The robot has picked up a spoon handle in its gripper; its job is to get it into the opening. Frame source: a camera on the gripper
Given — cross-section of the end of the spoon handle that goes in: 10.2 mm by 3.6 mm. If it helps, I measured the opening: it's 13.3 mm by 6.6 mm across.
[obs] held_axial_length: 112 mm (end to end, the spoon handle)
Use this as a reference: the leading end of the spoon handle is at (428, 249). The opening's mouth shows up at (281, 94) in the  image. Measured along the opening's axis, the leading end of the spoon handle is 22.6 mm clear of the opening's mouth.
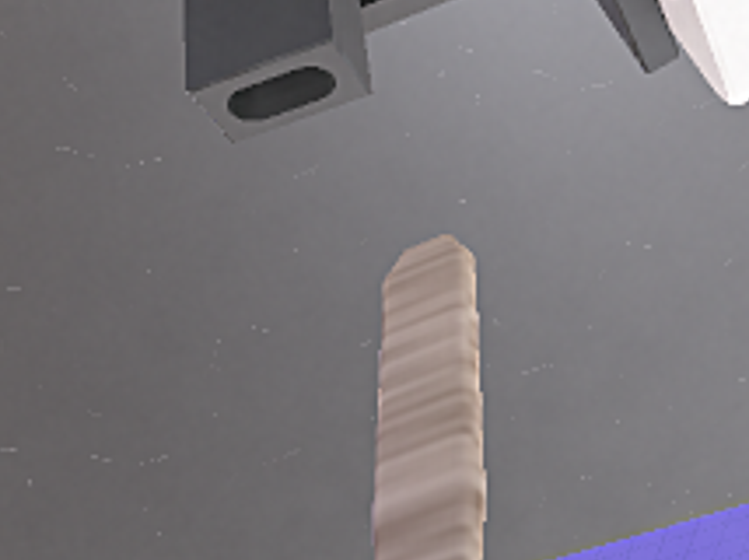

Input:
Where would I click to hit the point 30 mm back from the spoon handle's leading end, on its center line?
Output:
(428, 461)

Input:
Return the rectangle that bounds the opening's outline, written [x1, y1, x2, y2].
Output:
[227, 66, 335, 121]

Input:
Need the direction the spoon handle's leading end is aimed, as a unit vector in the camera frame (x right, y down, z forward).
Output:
[0.00, -0.45, 0.89]

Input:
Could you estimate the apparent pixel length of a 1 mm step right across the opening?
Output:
8.6

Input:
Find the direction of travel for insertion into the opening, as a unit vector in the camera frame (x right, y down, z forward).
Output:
[-0.14, -0.72, 0.67]

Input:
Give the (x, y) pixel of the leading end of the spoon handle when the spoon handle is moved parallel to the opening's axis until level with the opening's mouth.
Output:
(401, 85)

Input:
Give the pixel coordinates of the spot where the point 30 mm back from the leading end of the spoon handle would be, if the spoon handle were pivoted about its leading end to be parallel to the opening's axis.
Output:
(474, 526)

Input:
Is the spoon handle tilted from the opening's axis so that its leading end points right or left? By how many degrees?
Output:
right, 7°

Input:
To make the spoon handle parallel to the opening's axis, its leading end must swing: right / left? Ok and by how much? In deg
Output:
left, 7°

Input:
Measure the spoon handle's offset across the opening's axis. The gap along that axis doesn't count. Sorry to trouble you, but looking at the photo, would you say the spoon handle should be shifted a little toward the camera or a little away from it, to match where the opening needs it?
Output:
toward

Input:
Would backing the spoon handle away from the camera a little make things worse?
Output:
Yes

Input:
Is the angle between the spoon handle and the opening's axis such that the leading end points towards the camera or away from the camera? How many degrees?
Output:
away, 21°

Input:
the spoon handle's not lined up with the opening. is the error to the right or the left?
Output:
to the right
